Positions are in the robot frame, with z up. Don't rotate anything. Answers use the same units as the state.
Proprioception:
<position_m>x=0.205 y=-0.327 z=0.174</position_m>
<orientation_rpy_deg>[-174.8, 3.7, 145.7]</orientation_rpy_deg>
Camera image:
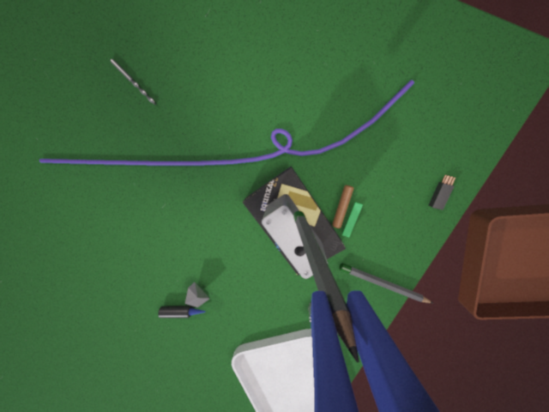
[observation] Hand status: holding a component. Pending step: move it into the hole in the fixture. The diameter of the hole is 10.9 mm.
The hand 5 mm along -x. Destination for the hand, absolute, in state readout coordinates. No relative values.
x=0.200 y=-0.327 z=0.174
